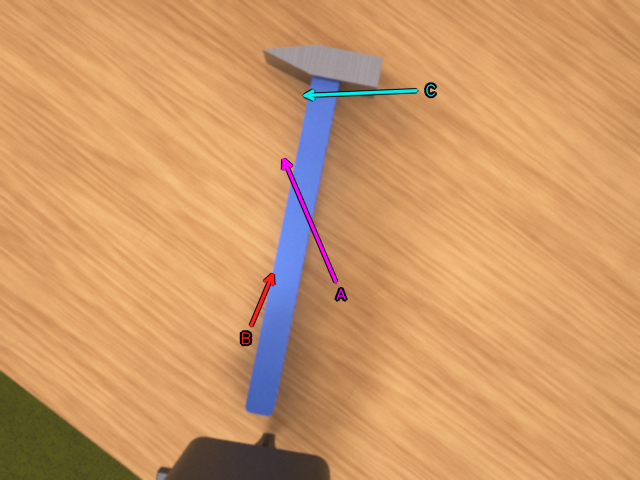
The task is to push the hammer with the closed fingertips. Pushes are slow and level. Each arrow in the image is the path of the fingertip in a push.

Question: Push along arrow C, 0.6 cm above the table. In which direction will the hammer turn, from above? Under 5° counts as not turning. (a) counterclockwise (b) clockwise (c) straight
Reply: a
